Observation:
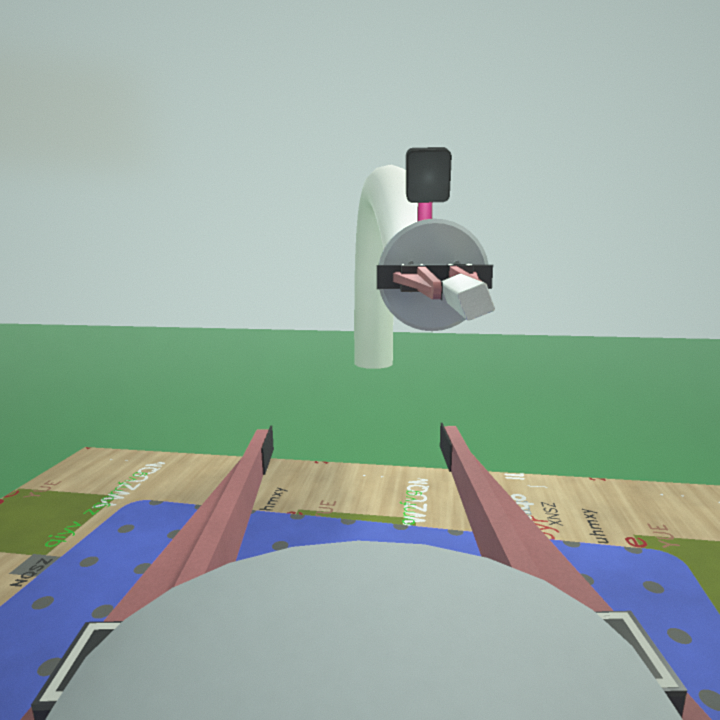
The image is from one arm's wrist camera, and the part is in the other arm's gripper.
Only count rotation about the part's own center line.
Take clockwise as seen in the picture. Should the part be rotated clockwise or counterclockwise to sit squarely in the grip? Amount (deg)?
clockwise, 22 degrees
